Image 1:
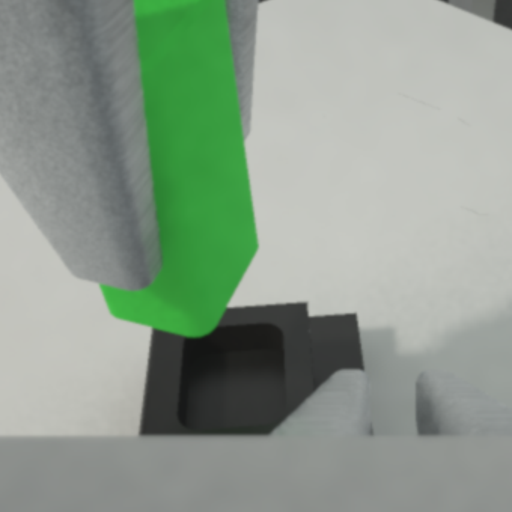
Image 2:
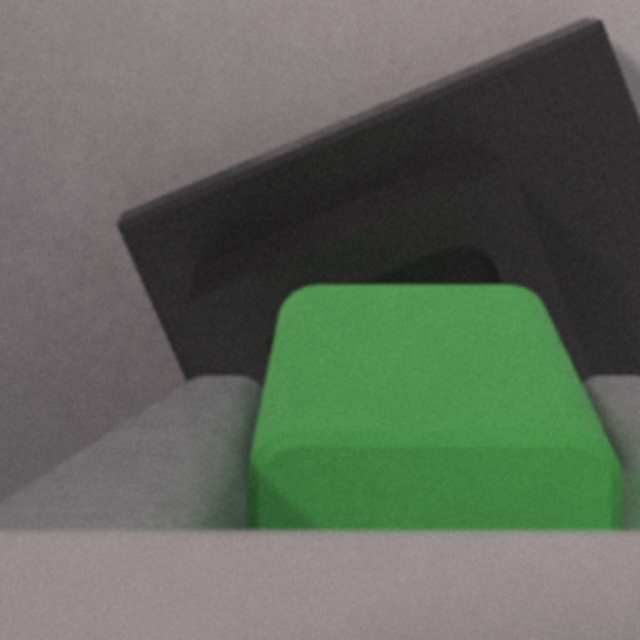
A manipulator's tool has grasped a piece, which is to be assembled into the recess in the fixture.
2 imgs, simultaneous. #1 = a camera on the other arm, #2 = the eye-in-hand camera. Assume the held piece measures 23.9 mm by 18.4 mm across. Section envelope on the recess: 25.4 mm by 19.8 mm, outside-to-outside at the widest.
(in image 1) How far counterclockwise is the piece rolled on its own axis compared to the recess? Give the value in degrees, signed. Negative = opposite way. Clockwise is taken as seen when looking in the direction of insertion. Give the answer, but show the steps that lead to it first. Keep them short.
Across its tip, its midline runs from (141, 267) to (234, 288)
Matched to the recess, that would run from (135, 281) to (238, 274)
So it's rolled about 22° clockwise
Answer: -22
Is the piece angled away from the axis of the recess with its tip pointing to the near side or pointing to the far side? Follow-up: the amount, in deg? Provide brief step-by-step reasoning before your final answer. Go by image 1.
If it were straight, the piece would be seen about 49° from end-on
It's seen about 45° from end-on
Its rear end leans 49 - 45 = 4° to the near side, so its tip points to the far side
Answer: far side, 4 degrees
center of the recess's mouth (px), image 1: (232, 373)
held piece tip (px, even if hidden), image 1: (187, 277)
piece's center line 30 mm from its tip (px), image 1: (148, 125)
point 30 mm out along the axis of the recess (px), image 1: (208, 253)
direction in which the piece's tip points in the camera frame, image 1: [-0.01, 0.63, 0.77]
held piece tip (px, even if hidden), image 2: (412, 384)
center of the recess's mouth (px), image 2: (405, 366)
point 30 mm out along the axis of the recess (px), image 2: (434, 442)
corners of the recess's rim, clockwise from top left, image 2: (255, 328), (482, 232), (551, 405), (329, 498)
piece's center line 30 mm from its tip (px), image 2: (424, 490)
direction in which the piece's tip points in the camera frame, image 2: [0.00, -0.20, 0.98]
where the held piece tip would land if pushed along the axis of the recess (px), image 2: (390, 329)
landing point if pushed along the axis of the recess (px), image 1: (210, 374)
